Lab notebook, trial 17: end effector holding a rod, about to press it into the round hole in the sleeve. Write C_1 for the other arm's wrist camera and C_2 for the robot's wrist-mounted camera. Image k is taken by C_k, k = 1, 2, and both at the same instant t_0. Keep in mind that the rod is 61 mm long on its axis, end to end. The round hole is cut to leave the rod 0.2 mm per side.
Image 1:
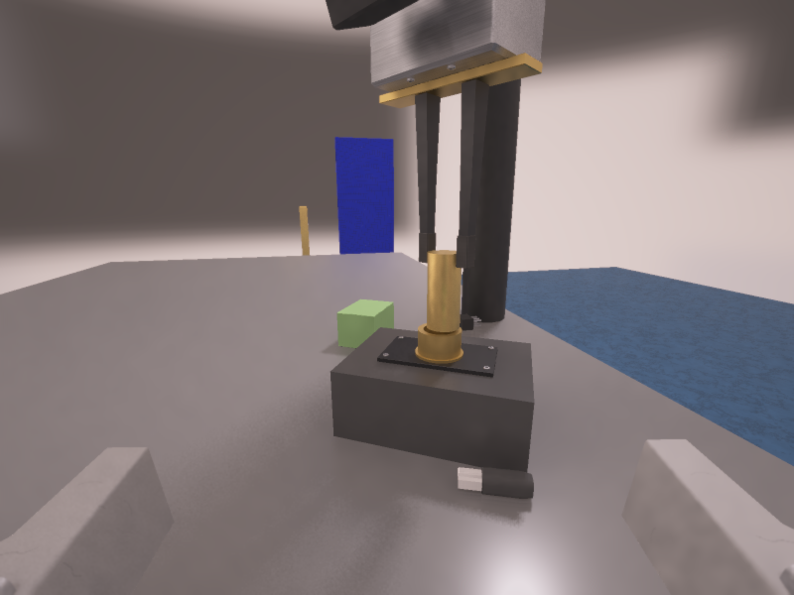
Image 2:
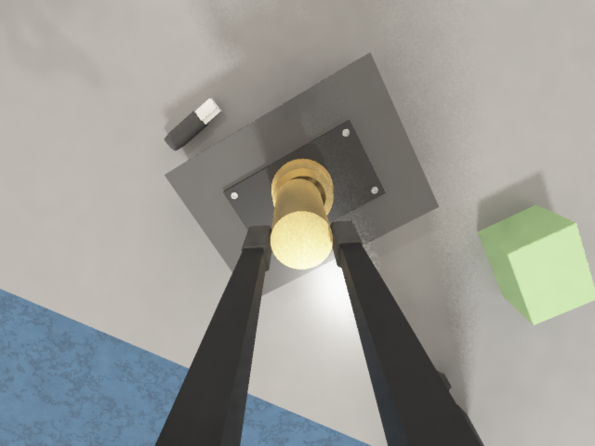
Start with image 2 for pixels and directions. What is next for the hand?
Shift the rod 3 mm right and 1 mm to the near side. Then slide it straight in.
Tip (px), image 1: (443, 326)
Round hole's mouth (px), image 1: (439, 329)
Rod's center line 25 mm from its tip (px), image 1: (443, 296)
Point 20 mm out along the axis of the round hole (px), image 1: (440, 305)
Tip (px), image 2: (298, 201)
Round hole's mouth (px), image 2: (303, 198)
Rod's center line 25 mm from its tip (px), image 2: (299, 214)
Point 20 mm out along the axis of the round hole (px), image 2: (304, 208)
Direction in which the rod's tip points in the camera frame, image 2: [-0.02, -0.34, 0.94]
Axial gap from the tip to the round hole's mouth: 3 mm
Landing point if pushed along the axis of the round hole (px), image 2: (298, 199)
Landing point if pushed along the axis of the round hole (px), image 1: (442, 329)
